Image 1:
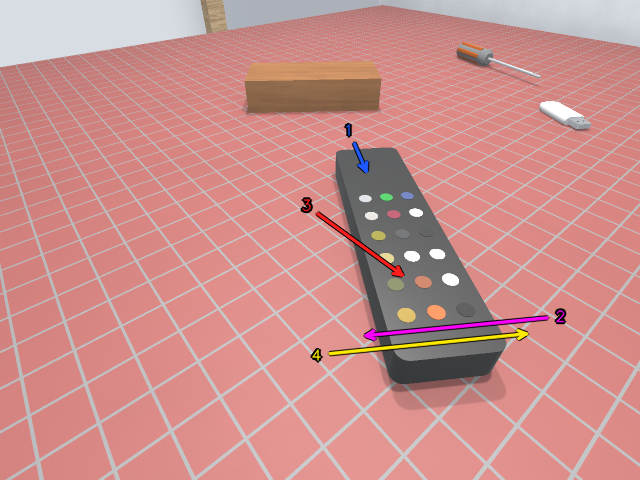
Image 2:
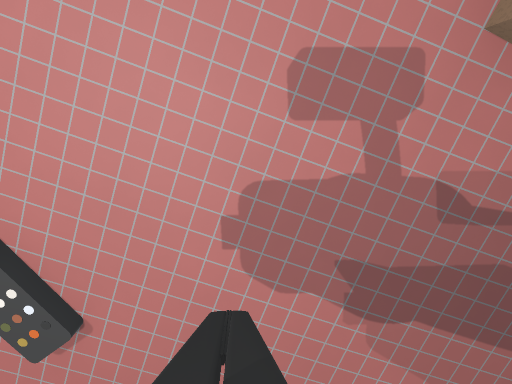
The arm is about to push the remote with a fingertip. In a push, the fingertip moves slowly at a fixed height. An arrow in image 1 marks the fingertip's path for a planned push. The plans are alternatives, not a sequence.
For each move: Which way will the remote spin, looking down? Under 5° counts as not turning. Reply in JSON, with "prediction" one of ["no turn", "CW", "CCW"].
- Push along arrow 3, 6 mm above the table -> {"prediction": "CCW"}
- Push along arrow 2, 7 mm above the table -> {"prediction": "CW"}
